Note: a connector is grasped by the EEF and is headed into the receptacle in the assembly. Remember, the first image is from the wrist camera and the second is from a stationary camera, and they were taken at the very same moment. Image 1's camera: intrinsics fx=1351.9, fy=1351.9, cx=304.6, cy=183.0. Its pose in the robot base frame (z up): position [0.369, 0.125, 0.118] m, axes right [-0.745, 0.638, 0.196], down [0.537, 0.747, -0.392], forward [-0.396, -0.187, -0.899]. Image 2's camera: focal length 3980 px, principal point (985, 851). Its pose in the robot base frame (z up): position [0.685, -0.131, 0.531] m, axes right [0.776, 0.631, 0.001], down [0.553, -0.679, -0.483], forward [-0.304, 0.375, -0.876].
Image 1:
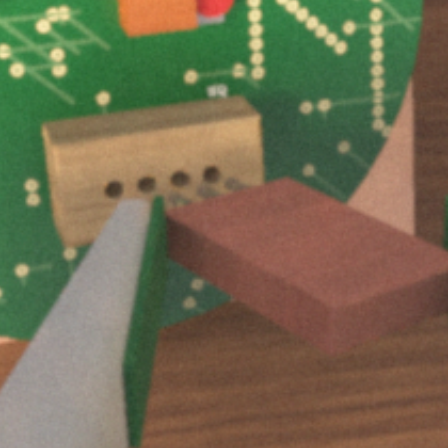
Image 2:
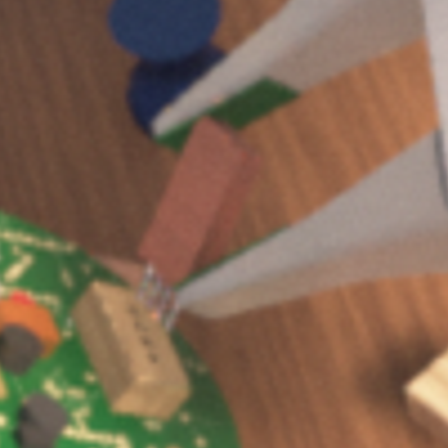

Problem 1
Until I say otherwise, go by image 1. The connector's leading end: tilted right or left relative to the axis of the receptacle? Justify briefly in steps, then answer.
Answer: Leading end at (187, 194)
30 mm back along its center line: (373, 292)
If it were straight, that would be at (270, 320)
The difference has a component of 110.4 px right
At about 11.24 px/mm, that's 110.4 / 11.24 = 9.8 mm
Its back end leans asin(9.8 / 30) = 19° that way, so its leading end points left
So: Left

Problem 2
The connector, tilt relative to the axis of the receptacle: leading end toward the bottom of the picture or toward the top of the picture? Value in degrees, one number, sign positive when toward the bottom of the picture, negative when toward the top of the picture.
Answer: 1

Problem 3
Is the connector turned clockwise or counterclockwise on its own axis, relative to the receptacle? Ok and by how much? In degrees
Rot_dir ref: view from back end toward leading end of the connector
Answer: Clockwise, 2°
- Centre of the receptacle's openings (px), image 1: (163, 183)
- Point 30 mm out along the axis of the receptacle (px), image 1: (240, 303)
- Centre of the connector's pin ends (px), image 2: (152, 313)
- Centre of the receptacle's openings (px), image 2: (143, 334)
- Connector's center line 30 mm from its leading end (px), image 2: (223, 155)
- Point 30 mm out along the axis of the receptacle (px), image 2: (239, 213)
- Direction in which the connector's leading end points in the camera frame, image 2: [-0.46, 0.83, 0.32]
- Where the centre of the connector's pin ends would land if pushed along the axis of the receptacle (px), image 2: (141, 327)
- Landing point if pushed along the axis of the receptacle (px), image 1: (179, 182)
